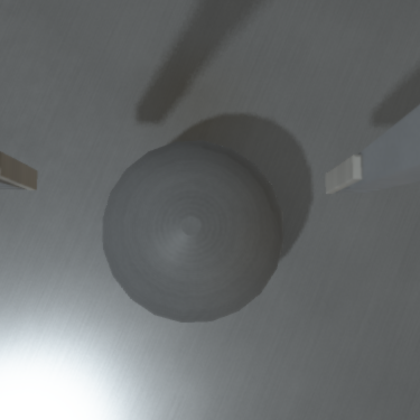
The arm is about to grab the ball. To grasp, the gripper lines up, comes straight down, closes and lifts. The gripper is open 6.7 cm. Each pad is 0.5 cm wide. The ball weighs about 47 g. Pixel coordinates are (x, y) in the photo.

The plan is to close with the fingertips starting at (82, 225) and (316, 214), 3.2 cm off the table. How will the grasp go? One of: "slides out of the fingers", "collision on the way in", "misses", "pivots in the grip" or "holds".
holds
